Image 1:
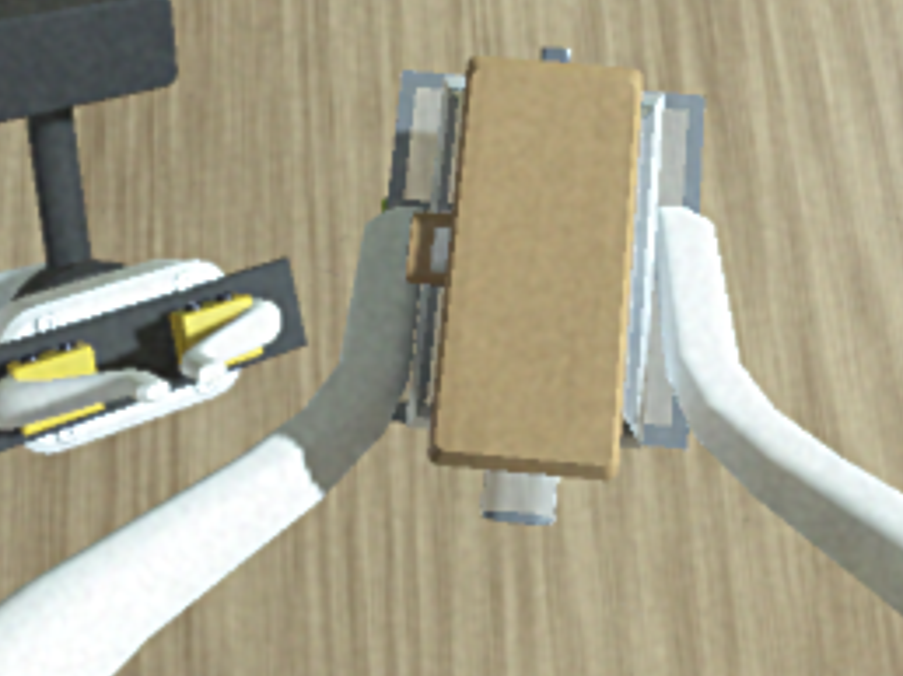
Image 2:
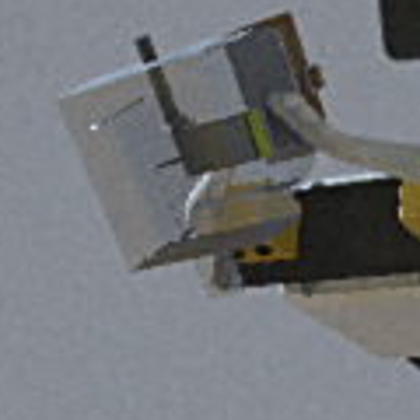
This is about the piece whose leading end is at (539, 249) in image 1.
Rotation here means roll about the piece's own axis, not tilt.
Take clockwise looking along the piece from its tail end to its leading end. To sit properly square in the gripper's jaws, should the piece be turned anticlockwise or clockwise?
Anticlockwise

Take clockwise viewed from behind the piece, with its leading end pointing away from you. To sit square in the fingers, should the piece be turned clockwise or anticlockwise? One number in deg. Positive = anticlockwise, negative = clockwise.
+5

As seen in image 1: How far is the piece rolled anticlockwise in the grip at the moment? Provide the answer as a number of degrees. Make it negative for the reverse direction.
-5

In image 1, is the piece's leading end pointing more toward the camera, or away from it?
Away

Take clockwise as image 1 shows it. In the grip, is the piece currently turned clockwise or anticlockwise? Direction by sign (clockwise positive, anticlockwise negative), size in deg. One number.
+5
